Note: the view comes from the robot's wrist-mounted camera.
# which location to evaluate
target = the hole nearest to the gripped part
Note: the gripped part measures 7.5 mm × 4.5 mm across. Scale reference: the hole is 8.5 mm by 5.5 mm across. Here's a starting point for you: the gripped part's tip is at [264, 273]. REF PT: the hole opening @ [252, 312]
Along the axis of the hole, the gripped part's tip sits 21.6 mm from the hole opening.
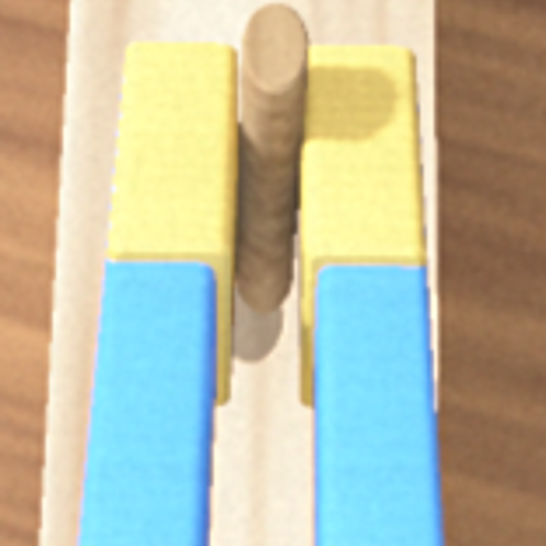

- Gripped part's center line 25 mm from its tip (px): [274, 67]
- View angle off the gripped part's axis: 32.6°
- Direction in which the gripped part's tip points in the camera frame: [-0.05, 0.60, 0.80]
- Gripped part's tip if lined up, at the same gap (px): [251, 233]
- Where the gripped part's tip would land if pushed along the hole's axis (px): [263, 347]
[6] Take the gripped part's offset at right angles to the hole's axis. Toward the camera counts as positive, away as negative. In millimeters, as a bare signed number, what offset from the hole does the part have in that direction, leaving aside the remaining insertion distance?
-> 3.1
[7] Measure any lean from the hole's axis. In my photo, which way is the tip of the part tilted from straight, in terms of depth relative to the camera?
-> Toward the camera
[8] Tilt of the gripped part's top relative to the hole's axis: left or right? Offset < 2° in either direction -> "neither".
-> neither
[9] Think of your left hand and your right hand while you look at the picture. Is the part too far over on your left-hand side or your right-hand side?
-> It's too far over on the right-hand side.
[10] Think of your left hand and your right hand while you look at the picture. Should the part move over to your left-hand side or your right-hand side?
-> It should move over to the left-hand side.
